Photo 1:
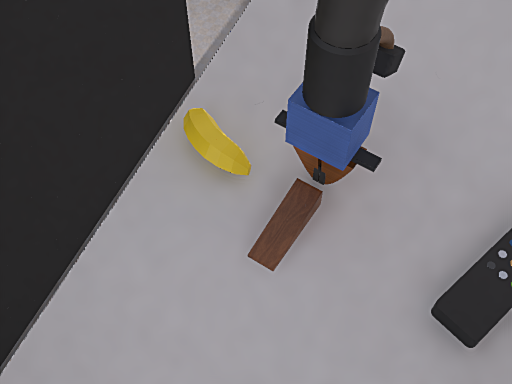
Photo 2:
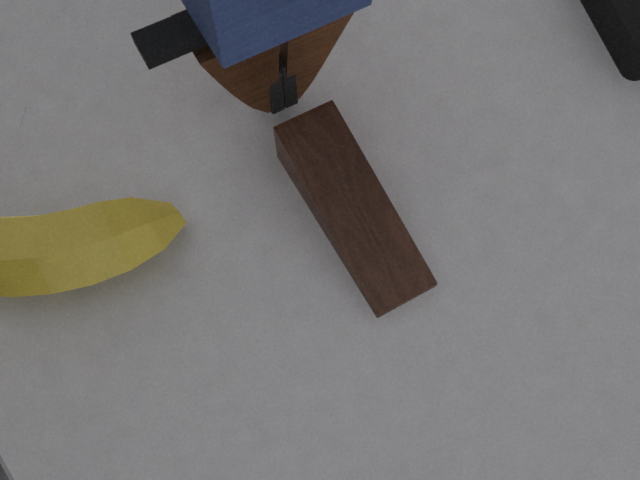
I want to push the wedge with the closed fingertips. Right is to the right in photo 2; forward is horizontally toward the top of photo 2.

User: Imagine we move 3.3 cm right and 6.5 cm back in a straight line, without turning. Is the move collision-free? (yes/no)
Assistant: no
